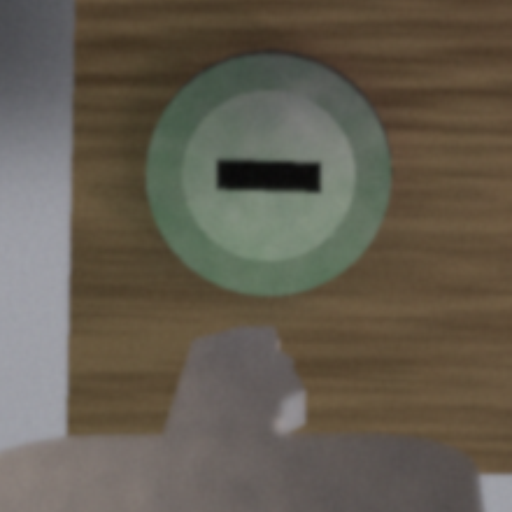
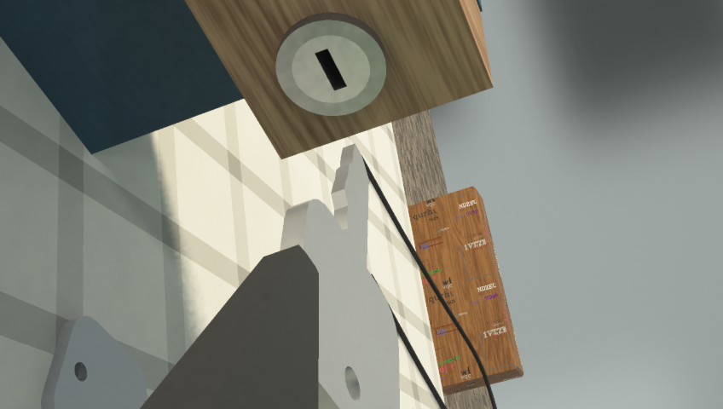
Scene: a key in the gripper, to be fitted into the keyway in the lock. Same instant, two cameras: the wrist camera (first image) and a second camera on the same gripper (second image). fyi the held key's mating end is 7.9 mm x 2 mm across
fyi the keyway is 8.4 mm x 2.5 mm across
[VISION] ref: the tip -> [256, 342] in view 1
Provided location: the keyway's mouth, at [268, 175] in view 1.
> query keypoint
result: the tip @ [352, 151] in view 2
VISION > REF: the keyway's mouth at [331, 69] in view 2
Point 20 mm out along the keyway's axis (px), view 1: [253, 233]
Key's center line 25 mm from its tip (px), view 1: [229, 472]
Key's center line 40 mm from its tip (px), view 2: [341, 355]
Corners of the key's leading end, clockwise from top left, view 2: [342, 147], [354, 143], [361, 154], [349, 159]
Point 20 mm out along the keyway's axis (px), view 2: [325, 135]
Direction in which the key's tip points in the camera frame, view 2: [0.02, -0.64, 0.77]
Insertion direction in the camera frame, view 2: [0.02, -0.64, 0.77]
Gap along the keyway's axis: 28 mm
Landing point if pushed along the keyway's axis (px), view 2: [356, 55]
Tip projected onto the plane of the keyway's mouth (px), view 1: [277, 242]
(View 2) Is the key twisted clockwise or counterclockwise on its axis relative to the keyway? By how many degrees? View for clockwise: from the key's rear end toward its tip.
Counterclockwise, 2°
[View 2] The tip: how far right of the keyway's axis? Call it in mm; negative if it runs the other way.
4
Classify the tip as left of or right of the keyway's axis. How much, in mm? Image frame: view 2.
Right, 4 mm
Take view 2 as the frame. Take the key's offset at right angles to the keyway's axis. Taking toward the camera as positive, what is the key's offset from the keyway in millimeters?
3 mm
